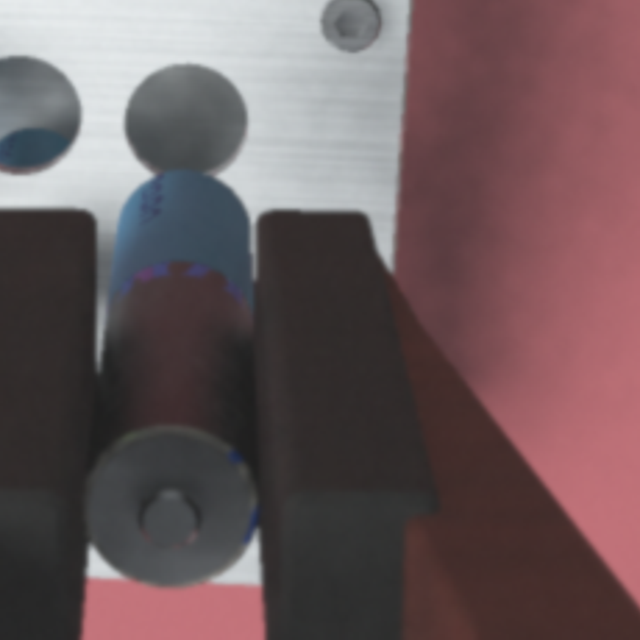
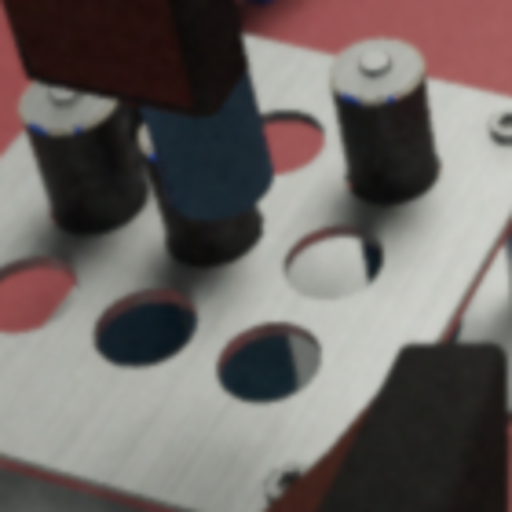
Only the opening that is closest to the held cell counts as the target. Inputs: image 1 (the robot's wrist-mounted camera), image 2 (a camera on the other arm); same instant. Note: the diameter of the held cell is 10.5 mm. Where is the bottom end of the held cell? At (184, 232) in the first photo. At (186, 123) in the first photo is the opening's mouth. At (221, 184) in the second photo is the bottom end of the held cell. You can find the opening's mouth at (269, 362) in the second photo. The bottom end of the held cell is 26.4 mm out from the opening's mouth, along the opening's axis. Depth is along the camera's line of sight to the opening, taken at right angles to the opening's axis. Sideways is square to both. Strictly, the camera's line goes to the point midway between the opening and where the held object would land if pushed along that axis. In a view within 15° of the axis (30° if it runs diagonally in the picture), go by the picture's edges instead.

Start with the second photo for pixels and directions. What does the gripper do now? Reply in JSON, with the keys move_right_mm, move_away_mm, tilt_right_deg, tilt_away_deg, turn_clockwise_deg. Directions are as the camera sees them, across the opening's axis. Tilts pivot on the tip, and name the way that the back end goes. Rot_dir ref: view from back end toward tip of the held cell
{"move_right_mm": 0.4, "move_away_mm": -0.6, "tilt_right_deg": 1, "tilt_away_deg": -2, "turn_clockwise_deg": 0}
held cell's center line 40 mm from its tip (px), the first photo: (171, 478)
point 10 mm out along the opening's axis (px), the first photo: (186, 158)
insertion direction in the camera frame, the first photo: [0.00, -0.19, 0.98]
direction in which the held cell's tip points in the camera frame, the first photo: [0.02, -0.22, 0.98]
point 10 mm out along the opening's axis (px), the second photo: (253, 299)
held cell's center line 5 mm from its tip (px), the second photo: (211, 147)
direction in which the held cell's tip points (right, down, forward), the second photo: [0.03, 0.76, 0.65]
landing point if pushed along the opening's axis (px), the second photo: (264, 359)
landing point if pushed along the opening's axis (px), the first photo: (183, 130)
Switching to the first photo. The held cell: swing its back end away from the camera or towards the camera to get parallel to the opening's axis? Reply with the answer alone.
towards
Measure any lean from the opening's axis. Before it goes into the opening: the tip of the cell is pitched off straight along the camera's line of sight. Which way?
Toward the lens
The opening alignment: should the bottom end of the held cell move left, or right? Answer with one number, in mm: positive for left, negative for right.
-0.2
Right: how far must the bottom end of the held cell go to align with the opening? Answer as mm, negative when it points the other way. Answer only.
+0.2
